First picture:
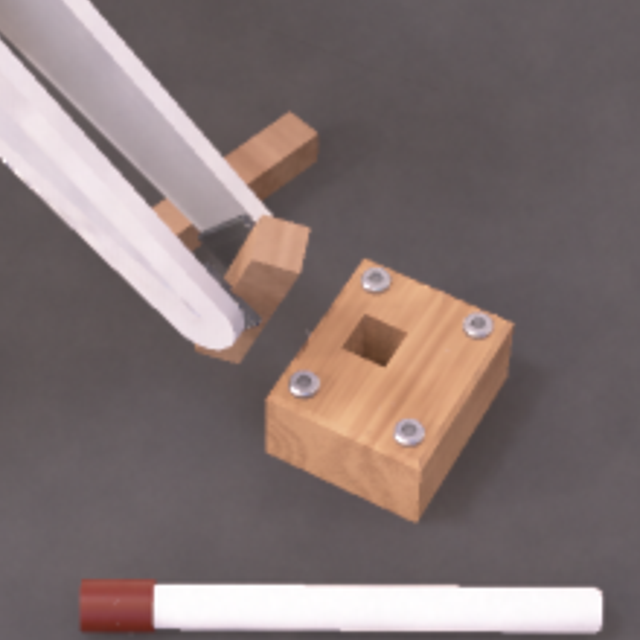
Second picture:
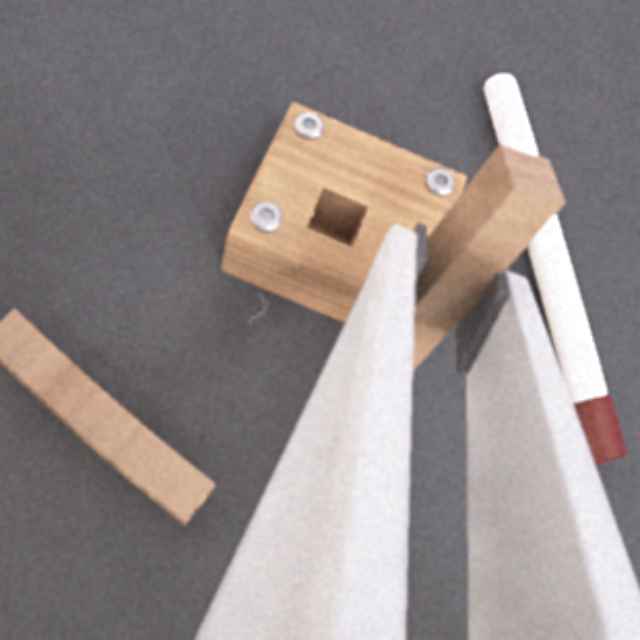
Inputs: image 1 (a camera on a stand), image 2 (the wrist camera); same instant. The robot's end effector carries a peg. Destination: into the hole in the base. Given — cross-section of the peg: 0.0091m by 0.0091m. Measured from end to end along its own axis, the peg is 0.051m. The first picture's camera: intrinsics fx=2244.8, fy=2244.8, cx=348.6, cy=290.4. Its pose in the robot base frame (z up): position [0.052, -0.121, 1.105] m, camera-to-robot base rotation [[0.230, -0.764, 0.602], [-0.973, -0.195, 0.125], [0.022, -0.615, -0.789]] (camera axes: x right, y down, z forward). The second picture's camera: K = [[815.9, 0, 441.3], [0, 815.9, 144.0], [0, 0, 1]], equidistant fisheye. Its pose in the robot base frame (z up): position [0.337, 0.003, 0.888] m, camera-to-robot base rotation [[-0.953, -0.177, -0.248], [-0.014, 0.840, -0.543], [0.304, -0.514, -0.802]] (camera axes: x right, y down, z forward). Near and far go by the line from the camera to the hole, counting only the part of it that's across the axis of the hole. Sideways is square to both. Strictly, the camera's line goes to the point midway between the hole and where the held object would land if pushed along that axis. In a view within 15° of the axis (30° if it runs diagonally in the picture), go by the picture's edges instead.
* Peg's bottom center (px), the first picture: (221, 336)
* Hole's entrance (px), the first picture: (374, 340)
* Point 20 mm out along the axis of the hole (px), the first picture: (378, 278)
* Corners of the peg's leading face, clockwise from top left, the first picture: (204, 310), (248, 322), (238, 363), (194, 351)
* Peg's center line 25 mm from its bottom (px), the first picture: (249, 293)
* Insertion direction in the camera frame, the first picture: [-0.02, 0.61, 0.79]
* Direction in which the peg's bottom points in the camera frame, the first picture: [-0.26, 0.34, 0.90]
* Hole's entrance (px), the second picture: (337, 216)
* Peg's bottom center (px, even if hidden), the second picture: (374, 359)
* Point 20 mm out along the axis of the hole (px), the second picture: (360, 167)
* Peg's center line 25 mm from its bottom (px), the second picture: (443, 279)
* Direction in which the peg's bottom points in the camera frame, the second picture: [-0.50, 0.69, 0.53]
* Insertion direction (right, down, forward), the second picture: [-0.30, 0.51, 0.80]
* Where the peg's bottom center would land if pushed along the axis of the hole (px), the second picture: (371, 363)
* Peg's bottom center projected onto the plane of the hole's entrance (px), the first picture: (221, 344)
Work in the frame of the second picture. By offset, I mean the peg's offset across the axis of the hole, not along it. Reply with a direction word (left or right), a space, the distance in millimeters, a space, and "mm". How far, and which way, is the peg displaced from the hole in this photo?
right 19.7 mm
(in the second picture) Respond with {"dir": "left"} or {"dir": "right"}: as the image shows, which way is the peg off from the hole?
{"dir": "right"}
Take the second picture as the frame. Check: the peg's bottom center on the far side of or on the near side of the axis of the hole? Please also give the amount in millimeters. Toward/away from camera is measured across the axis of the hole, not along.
23.3 mm to the near side
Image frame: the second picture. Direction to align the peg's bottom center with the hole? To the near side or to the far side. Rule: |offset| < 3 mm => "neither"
Far side
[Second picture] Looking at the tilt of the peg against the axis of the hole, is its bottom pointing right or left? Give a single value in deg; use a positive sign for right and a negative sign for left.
-5
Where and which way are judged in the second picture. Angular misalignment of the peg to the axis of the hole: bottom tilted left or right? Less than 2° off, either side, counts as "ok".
Left
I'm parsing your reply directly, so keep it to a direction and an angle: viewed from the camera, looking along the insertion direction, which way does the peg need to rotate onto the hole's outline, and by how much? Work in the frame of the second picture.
clockwise 20°
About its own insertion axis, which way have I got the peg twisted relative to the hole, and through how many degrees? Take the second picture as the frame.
Counterclockwise, through 20 degrees.
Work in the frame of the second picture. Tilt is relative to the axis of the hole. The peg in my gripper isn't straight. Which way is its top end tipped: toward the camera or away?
Away from the camera.
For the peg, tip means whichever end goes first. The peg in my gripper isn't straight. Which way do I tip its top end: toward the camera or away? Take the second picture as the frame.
Toward the camera.
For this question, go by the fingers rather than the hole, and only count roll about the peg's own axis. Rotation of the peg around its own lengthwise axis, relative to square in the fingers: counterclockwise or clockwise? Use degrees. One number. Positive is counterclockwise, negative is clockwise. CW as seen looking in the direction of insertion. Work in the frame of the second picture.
21
